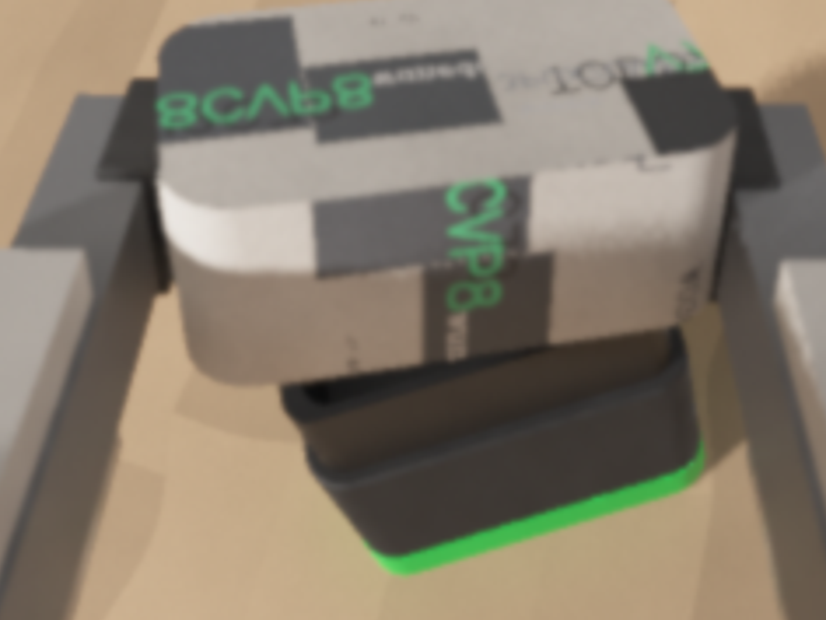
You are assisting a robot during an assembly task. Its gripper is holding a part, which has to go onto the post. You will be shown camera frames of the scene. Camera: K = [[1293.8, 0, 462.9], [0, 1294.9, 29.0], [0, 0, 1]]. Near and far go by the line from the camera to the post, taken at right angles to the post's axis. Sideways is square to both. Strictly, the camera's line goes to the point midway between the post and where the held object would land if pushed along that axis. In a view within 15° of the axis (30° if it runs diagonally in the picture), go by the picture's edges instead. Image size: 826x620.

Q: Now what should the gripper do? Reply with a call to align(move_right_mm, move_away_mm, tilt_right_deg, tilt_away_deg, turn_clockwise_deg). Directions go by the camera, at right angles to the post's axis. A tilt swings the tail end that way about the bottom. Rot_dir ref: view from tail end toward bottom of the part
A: align(0.2, 7.7, -17, -13, 0)
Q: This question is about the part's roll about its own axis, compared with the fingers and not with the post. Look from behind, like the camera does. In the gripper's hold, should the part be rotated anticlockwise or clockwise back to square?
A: It should be rotated clockwise by 12 degrees.
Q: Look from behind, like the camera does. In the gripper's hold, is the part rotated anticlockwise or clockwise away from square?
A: It's rotated anticlockwise by 12 degrees.
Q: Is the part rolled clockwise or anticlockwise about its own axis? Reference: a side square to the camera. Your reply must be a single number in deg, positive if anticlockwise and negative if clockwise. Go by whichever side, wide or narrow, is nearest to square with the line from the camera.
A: 11
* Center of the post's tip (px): (455, 281)
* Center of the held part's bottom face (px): (438, 248)
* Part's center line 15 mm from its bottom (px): (438, 139)
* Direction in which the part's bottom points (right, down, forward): [-0.01, 0.83, 0.55]
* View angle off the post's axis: 30°
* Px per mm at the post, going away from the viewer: 7.1
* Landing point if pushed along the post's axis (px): (475, 334)
